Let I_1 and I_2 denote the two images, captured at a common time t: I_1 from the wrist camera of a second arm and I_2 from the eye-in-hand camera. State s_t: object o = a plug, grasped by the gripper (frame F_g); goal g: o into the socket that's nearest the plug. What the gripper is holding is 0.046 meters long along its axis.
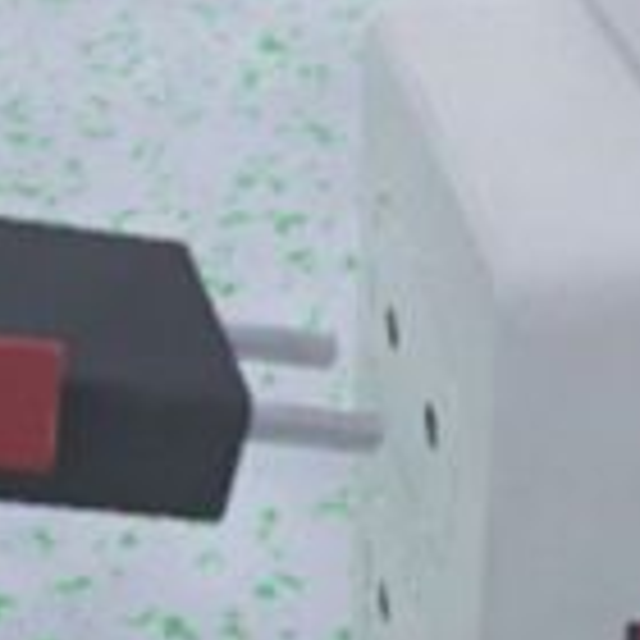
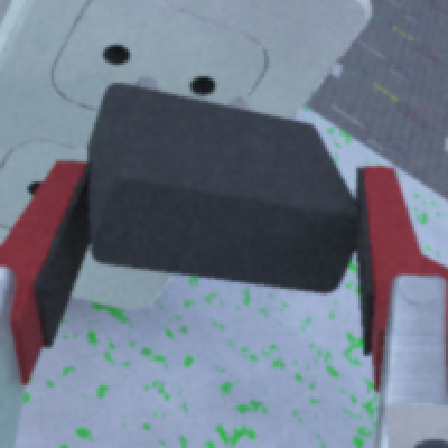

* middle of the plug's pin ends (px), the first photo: [354, 392]
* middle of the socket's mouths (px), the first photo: [411, 375]
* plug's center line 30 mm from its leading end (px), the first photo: [87, 360]
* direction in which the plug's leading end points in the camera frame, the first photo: [0.95, 0.12, 0.30]
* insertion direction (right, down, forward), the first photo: [0.98, -0.11, 0.15]
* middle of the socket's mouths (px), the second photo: [160, 70]
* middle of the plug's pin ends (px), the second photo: [193, 95]
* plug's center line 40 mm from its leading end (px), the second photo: [227, 215]
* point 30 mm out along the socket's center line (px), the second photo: [157, 181]
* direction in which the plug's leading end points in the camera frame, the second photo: [-0.24, -0.40, 0.88]
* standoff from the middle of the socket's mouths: 7.8 mm
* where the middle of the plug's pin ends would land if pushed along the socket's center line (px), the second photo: [192, 69]
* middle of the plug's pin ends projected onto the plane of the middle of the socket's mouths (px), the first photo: [423, 384]
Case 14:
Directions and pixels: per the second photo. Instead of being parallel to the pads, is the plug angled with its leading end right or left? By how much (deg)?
left, 15°
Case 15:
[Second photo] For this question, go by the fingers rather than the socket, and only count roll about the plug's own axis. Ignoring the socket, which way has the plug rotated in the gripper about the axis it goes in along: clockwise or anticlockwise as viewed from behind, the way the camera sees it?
clockwise
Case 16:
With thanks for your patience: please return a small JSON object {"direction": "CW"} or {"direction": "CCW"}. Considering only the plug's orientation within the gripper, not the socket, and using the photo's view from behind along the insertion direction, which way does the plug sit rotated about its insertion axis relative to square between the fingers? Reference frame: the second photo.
{"direction": "CW"}
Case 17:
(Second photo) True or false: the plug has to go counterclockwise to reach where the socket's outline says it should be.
False.
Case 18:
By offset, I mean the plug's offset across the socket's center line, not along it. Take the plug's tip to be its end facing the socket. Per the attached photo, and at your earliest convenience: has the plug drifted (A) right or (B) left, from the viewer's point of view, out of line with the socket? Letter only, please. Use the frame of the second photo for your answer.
A
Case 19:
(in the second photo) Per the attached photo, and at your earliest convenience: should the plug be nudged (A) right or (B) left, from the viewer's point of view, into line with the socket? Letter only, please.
B
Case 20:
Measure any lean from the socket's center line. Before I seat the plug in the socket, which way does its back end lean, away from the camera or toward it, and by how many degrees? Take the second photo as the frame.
Toward the camera, by 14 degrees.
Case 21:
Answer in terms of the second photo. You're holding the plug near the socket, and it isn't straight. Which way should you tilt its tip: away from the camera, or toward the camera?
toward
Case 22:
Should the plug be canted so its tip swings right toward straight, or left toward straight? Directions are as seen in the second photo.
Right
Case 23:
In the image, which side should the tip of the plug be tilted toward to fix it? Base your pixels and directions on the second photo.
Right
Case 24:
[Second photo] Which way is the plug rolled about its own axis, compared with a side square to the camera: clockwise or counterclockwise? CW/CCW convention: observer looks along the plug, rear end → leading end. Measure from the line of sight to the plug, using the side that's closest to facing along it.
clockwise
